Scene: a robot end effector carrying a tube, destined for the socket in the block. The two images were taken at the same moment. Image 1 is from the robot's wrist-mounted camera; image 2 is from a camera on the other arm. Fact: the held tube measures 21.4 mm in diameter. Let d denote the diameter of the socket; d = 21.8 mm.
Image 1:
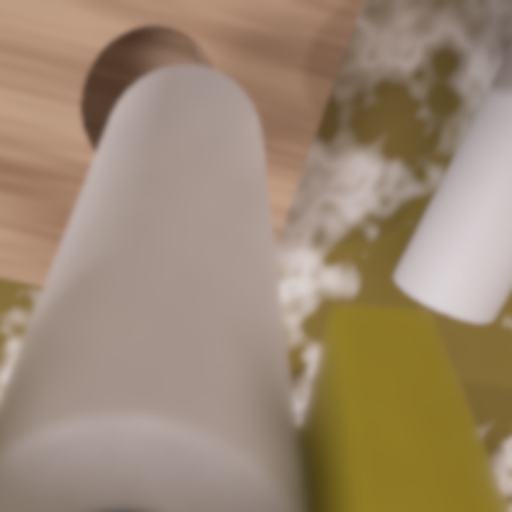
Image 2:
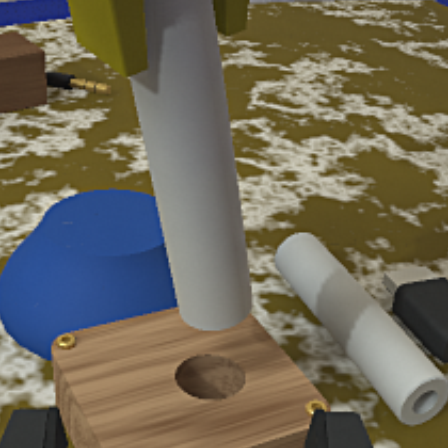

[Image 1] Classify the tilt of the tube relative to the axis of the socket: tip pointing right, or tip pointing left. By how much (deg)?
Right, 13 deg
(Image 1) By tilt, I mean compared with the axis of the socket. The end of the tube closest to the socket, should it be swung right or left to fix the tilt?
It should be swung left.
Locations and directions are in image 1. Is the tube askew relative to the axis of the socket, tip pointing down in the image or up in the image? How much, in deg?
Down, 1 deg
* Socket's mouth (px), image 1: (149,104)
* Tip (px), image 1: (182,152)
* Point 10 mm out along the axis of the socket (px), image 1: (160,120)
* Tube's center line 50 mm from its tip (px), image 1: (164,287)
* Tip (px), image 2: (215,304)
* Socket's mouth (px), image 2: (210,376)
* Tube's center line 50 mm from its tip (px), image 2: (191,156)
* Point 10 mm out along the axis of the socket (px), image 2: (212,351)
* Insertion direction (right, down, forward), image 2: [-0.02, 0.77, 0.63]
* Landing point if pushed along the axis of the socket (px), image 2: (210,376)
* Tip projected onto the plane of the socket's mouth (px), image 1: (150,104)
